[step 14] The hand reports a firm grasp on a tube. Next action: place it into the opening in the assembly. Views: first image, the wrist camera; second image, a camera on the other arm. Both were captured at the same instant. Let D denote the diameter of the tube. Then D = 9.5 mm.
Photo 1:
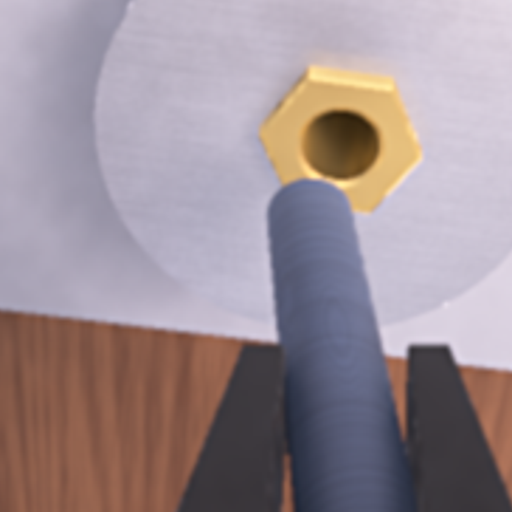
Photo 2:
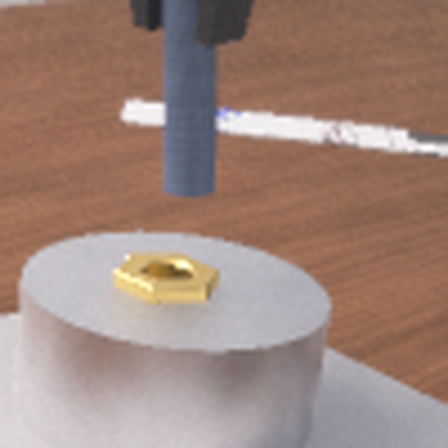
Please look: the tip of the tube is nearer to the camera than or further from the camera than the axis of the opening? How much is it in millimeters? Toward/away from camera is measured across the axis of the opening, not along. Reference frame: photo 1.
0.2 mm nearer
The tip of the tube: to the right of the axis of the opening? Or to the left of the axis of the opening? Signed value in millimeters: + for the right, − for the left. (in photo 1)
-3.4
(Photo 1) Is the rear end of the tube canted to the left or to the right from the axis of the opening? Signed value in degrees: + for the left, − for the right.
-6
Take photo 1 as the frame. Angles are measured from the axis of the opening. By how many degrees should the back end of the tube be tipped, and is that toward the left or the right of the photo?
6°, toward the left.
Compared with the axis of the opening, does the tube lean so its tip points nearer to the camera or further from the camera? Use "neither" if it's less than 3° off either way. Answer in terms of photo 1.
neither
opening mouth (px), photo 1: [340, 148]
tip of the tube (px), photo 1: [309, 215]
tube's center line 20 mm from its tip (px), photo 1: [326, 322]
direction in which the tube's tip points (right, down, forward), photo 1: [-0.11, -0.52, 0.85]
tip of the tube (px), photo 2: [189, 190]
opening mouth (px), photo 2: [167, 269]
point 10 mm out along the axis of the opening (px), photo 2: [172, 220]
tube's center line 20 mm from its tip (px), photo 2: [190, 83]
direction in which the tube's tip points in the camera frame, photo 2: [0.03, 0.93, 0.37]
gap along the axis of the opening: 16.9 mm
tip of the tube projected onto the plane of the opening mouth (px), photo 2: [181, 275]
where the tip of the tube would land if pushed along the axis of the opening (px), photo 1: [313, 145]
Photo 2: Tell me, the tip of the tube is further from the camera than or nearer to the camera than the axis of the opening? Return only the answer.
nearer
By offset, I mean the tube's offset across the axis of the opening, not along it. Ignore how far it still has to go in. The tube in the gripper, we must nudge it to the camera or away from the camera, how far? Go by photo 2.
Away from the camera, 2.2 mm.
